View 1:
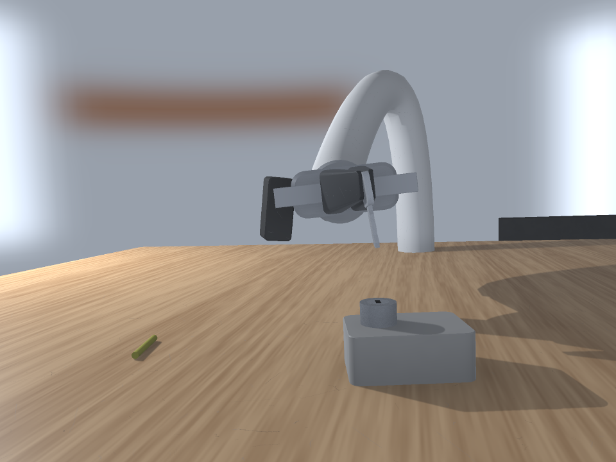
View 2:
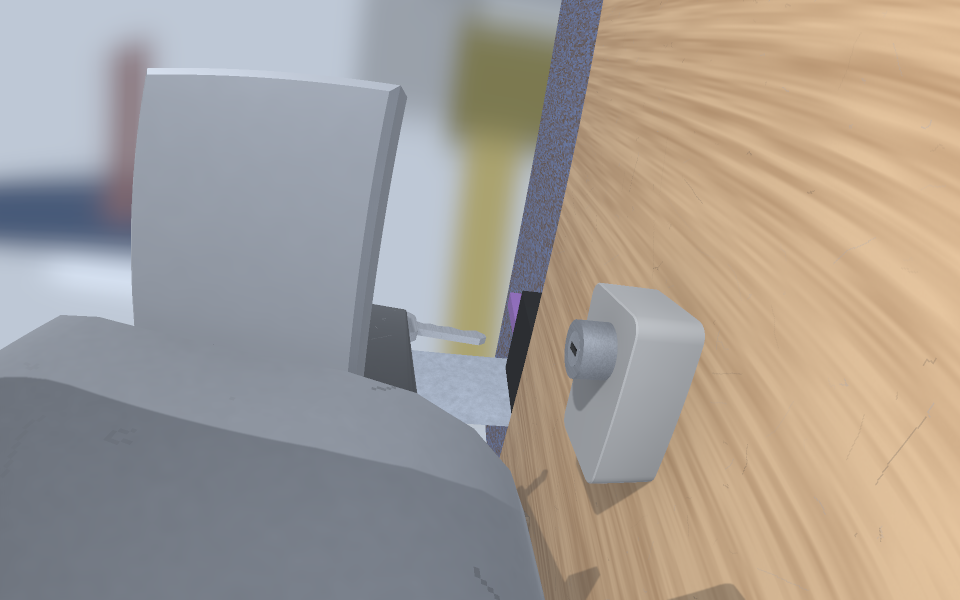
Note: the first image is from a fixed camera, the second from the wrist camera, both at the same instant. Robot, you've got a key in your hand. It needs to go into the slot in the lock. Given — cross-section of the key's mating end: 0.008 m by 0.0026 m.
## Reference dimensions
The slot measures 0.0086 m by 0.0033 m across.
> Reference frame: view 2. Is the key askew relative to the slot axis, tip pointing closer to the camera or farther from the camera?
Farther
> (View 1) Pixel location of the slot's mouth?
(378, 301)
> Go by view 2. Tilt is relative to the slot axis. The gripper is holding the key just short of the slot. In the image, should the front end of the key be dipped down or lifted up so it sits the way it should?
up
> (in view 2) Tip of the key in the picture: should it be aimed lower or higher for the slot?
higher
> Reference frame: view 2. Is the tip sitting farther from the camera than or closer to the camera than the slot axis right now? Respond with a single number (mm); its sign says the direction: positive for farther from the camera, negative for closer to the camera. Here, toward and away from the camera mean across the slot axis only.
2.6
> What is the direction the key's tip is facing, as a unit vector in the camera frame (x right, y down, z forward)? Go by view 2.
[0.94, 0.18, 0.28]
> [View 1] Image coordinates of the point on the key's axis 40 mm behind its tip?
(365, 185)
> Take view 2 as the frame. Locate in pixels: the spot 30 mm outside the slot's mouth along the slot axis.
(498, 342)
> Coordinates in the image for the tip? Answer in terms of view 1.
(377, 247)
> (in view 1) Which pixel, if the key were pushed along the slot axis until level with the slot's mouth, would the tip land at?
(378, 302)
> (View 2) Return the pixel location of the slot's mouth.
(573, 348)
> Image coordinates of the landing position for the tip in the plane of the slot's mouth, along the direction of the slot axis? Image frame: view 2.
(571, 346)
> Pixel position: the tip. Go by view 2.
(484, 339)
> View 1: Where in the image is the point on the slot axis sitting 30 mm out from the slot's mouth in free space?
(376, 254)
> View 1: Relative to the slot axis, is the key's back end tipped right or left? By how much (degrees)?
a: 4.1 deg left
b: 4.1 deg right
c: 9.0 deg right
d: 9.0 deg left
d
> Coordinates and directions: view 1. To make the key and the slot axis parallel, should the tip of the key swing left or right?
Left
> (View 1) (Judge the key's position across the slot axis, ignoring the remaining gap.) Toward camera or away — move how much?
2.7 mm away from the camera.
